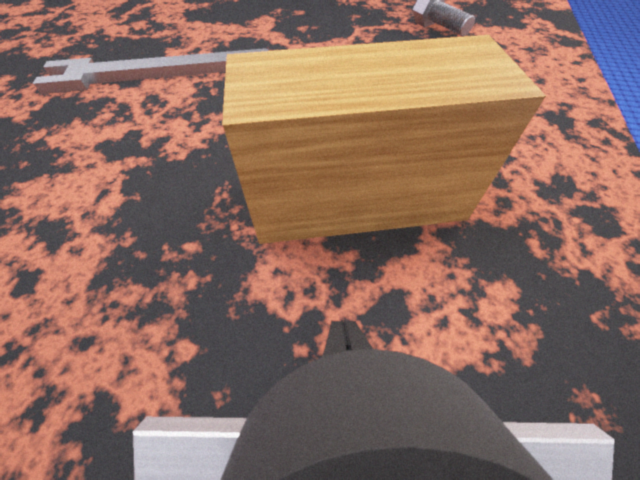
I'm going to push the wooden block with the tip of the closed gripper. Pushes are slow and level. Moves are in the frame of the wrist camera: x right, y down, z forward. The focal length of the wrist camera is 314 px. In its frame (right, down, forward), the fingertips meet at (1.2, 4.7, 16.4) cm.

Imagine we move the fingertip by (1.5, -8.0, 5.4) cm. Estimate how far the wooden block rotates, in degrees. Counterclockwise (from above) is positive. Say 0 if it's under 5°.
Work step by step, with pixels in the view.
The push goes from (343, 328) to (359, 191).
In the view, it goes mostly up.
The center of mass is at (364, 148). Projected to the push's height, it's at (358, 193).
The push's line passes through the center of mass.
Pushing up, through the center of mass, slides it with almost no turn.
Answer: 0

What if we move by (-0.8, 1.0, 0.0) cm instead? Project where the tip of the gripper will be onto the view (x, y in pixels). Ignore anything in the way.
(327, 347)

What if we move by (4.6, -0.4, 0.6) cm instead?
(426, 317)

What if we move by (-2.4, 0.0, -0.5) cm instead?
(296, 331)

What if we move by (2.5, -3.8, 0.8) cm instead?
(388, 255)
